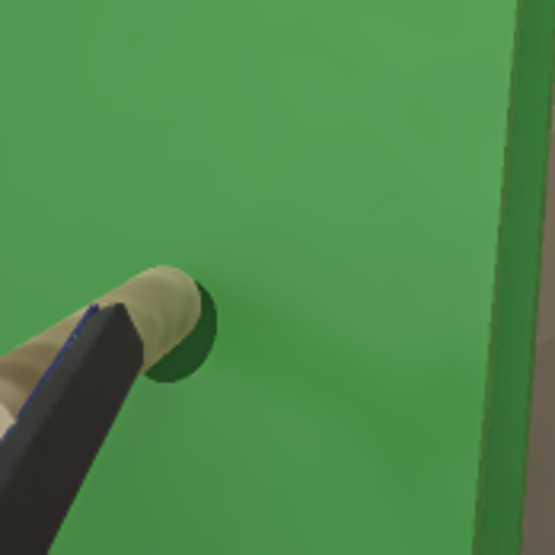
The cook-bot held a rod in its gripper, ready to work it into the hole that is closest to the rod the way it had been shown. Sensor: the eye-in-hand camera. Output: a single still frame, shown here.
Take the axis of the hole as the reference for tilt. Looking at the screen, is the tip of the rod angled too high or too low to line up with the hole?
Too high

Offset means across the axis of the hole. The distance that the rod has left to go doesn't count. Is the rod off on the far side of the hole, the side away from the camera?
Yes

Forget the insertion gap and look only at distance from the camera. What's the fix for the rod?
Move it toward the camera.

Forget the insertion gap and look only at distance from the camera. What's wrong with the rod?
Too far from the camera.

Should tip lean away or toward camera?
toward

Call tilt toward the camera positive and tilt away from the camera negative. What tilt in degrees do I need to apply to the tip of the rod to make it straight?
+20.7°

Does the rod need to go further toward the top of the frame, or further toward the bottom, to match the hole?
Further toward the bottom

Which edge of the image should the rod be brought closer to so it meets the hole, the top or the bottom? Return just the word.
bottom
